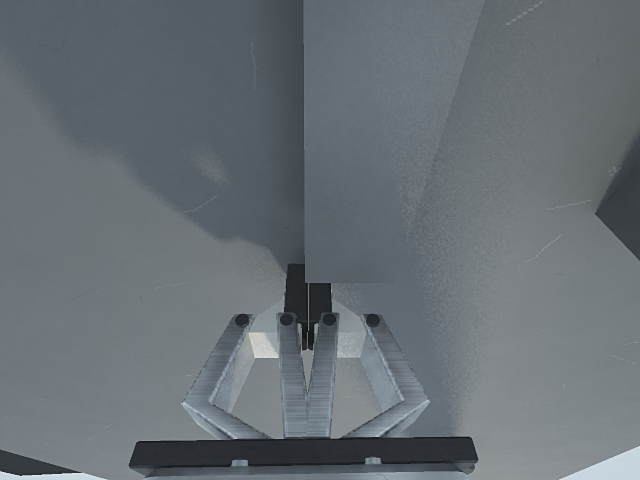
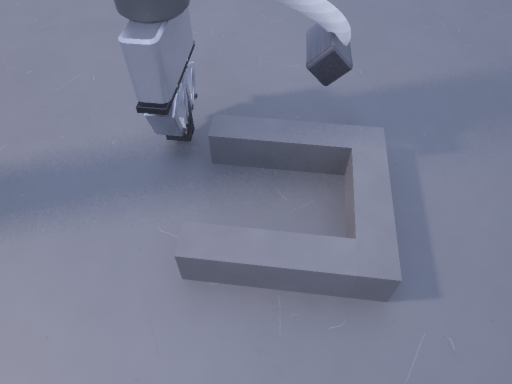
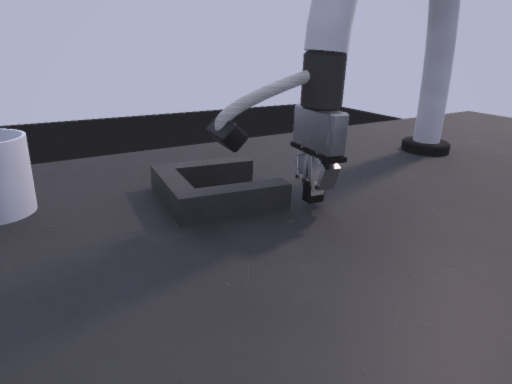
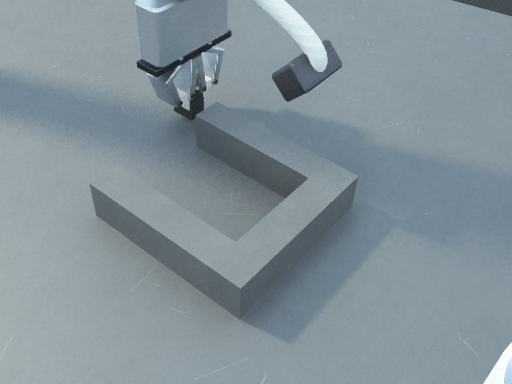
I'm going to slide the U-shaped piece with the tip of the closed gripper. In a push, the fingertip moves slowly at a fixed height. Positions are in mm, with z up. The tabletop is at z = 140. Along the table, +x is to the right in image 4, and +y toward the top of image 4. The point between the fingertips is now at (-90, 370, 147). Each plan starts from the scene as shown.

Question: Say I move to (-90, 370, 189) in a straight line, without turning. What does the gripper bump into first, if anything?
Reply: Nothing

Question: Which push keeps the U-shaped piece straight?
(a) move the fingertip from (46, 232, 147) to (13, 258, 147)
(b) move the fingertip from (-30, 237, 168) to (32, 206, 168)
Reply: (b)

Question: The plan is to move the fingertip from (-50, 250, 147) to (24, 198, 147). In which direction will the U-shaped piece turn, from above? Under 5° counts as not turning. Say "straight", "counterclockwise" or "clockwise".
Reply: straight

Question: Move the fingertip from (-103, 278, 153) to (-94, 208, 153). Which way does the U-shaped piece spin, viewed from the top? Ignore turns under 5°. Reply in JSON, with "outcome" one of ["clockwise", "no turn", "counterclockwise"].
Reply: {"outcome": "counterclockwise"}

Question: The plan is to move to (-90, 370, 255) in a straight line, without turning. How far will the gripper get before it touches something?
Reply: All the way

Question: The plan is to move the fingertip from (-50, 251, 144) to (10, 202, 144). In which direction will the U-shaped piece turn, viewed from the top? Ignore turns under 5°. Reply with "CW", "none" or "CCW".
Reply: none
